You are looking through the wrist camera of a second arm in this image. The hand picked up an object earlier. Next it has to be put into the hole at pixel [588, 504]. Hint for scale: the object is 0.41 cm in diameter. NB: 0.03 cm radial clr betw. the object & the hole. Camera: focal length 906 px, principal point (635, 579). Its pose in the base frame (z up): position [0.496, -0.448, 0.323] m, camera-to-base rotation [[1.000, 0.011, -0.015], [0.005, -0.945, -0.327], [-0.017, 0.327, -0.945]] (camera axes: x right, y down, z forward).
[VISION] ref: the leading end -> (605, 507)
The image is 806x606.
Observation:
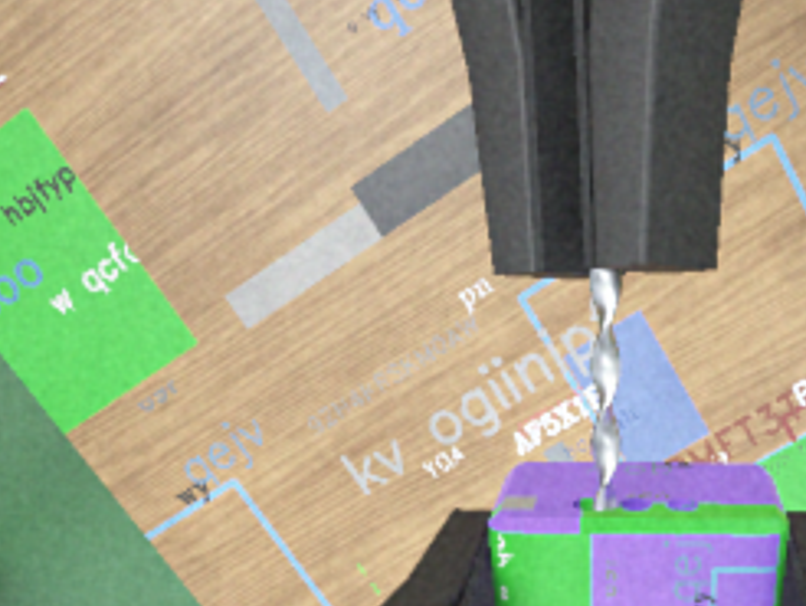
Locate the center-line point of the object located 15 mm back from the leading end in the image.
(605, 398)
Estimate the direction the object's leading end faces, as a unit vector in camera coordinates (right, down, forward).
[-0.01, 0.92, 0.39]
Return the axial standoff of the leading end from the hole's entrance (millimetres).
1.7
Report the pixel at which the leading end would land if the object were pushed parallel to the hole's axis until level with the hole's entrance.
(605, 519)
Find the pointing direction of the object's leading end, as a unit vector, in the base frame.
[-0.01, -1.00, -0.06]
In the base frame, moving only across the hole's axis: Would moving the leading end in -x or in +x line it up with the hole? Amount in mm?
2.6 mm -x
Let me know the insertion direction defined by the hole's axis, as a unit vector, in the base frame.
[0.00, -0.99, -0.15]
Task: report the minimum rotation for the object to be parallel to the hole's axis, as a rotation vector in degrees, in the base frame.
[5, 0, 1]
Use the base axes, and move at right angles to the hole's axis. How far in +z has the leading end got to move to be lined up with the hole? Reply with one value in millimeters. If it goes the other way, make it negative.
-5.2
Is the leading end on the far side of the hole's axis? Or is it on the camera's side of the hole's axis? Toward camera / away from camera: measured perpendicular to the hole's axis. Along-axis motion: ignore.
camera's side
